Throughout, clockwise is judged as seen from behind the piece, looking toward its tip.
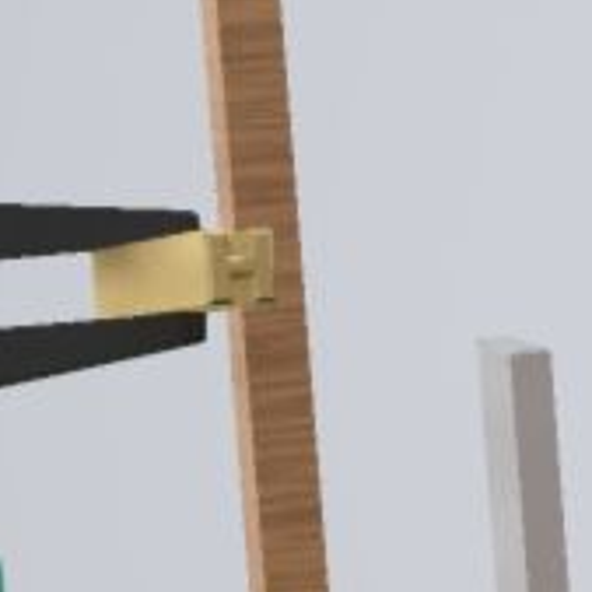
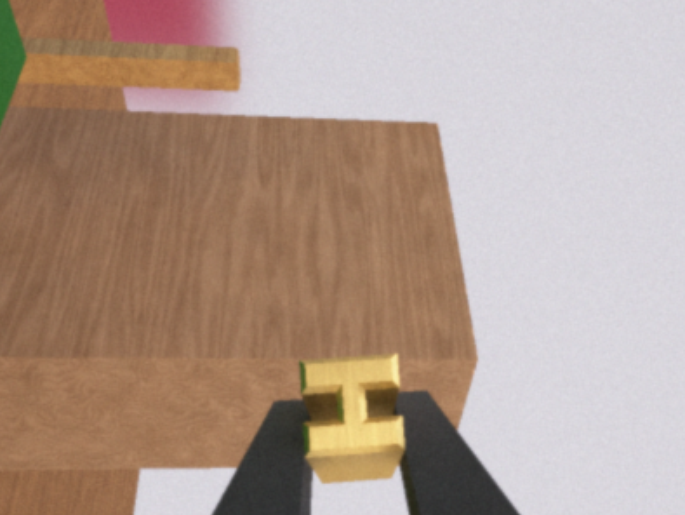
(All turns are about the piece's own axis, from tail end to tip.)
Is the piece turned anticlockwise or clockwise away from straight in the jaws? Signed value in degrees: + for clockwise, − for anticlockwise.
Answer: 0
